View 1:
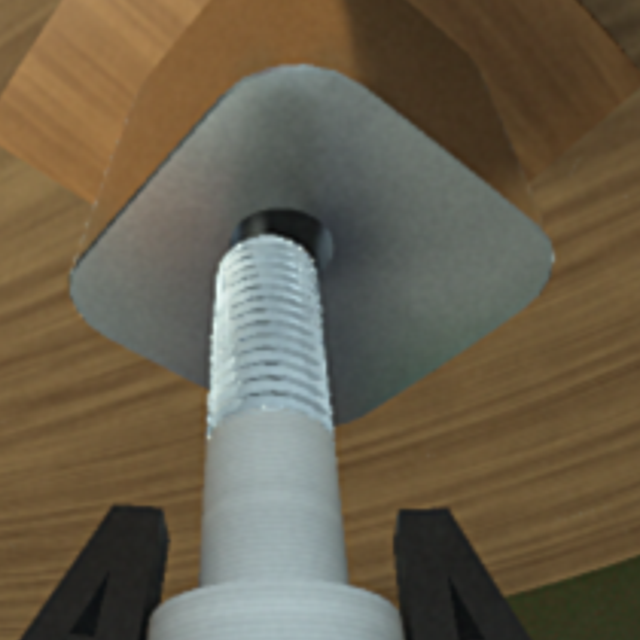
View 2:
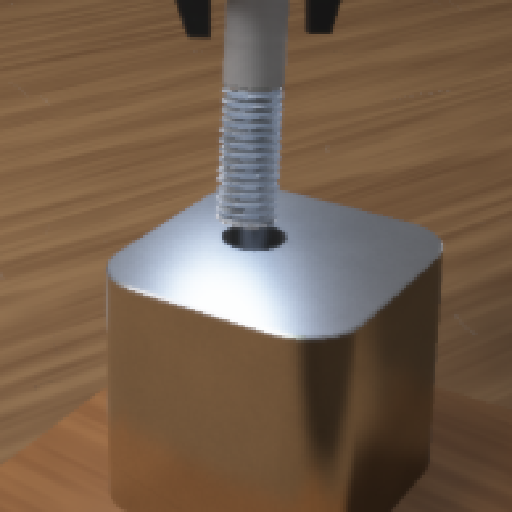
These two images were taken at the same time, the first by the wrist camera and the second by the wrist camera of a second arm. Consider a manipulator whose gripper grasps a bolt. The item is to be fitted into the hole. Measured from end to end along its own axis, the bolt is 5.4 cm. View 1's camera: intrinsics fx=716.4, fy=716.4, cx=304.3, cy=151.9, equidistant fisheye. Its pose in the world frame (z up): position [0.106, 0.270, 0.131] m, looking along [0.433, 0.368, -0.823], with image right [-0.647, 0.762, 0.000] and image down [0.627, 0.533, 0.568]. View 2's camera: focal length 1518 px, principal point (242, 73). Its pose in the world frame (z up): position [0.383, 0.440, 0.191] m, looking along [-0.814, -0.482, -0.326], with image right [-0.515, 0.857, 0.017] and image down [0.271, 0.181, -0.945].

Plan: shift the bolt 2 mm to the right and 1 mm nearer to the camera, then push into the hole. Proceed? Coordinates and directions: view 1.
No. Tilt the bolt's back end 2° to the left and 7° further from the camera, pivoting on its leading end. Then make that move, and slide it straight in.
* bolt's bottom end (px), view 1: (267, 274)
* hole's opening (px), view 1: (281, 248)
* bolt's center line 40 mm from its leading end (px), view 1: (273, 578)
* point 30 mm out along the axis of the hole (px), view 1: (273, 461)
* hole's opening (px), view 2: (254, 236)
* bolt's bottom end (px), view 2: (246, 219)
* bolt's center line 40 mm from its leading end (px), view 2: (257, 12)
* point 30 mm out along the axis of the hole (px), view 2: (257, 89)
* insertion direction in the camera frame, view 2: [-0.02, 0.95, 0.33]
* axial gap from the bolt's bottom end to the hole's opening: 4 mm
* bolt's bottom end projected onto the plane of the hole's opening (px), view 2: (246, 238)
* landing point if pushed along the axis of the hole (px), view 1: (268, 251)
